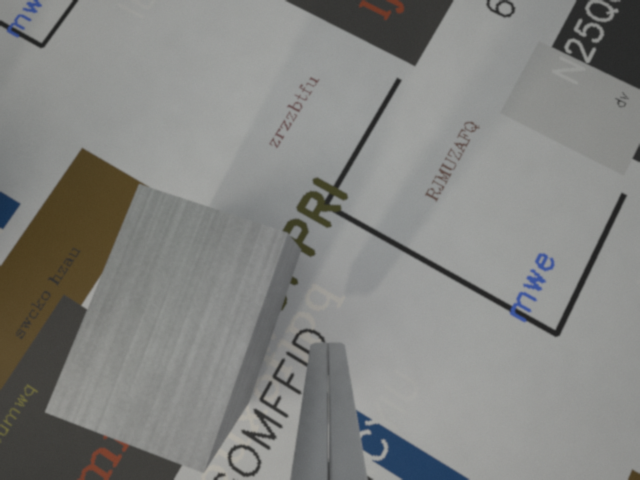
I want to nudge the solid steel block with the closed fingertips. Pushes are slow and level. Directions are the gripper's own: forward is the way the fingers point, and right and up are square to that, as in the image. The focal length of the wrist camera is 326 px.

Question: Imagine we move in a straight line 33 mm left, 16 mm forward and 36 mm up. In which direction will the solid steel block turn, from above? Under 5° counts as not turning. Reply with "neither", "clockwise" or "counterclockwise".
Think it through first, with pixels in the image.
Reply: The push goes from [327, 348] to [234, 236].
In the image, it goes mostly up.
The center of mass is at [203, 311]. Projected to the push's height, it's at [215, 308].
The push's line passes right of the center of mass.
Pushing up, right of the center of mass, turns it counterclockwise.
Answer: counterclockwise
